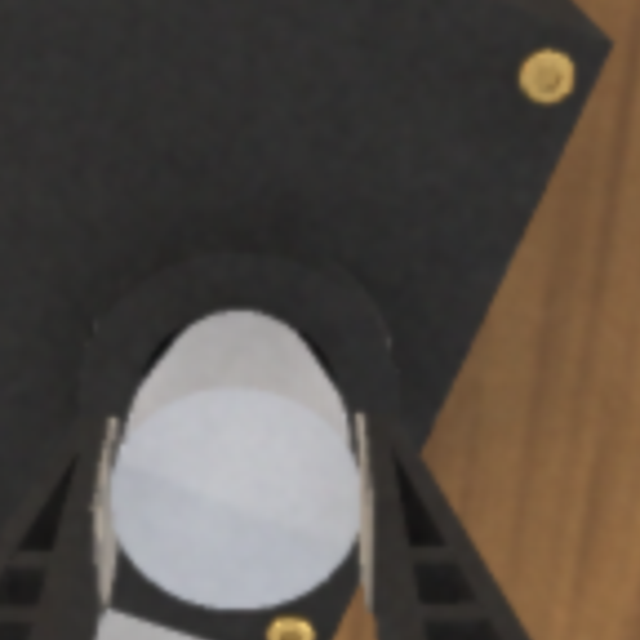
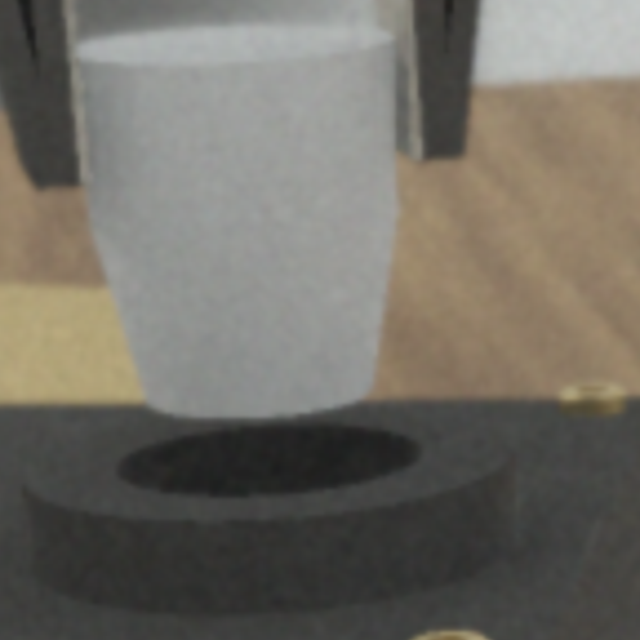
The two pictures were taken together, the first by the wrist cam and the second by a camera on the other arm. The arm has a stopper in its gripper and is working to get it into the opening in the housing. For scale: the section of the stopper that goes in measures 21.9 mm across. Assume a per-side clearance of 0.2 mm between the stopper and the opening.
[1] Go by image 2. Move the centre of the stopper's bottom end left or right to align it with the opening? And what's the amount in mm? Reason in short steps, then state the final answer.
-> Leading end at x=259, y=393, opening at x=269, y=459
Gap along the axis ≈ 3.9 mm
Pushed straight in, it lands at x=263, y=445
Its miss has a component of 4.8 px left
Scale that way ≈ 13.75 px/mm
Offset = 4.8 / 13.75 = 0.3 mm
Answer: 0.3 mm right
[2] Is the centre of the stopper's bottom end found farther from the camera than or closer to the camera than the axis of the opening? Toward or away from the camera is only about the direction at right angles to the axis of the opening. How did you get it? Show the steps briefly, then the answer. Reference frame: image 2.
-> Image 2: leading end at x=259, y=393, opening at x=269, y=459
Image 1: leading end at x=239, y=381, opening at x=238, y=402
Let g be the gap along the axis, d the offset away from image 2's camera, and s the offset to the right in image 2
s ≈ -0.3 mm
In image 2 it looks 4.8 mm out along the axis: 0.97 g + 0.23 d = 4.8
In image 1 it looks -2.3 mm out along the axis: 0.45 g - 0.89 d + 0.08 s = -2.3
Solving: g = 3.9 mm, d = 4.5 mm
Answer: farther
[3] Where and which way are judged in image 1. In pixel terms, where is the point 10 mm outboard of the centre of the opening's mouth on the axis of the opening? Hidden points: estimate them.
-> x=236, y=446
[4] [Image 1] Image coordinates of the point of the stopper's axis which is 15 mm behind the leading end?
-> x=237, y=448
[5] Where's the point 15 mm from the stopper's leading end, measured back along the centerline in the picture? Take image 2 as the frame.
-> x=242, y=188
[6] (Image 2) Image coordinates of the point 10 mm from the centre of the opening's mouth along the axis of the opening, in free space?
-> x=258, y=322
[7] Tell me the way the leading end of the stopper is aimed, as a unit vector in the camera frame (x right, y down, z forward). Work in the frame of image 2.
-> [0.03, 0.94, 0.35]
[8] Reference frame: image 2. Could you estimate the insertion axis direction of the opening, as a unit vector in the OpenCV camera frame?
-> [0.03, 0.94, 0.35]
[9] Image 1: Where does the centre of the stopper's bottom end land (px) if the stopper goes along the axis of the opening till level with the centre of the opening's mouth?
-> x=240, y=366
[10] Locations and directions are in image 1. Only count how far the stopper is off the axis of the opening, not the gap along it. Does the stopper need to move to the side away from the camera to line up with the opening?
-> Yes
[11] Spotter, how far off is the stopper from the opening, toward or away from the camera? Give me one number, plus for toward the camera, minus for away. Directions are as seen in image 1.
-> +4.5 mm
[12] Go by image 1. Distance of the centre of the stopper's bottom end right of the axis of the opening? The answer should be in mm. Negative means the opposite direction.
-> 0.1
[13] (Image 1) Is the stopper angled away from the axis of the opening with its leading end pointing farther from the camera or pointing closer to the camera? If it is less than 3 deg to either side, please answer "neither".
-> neither
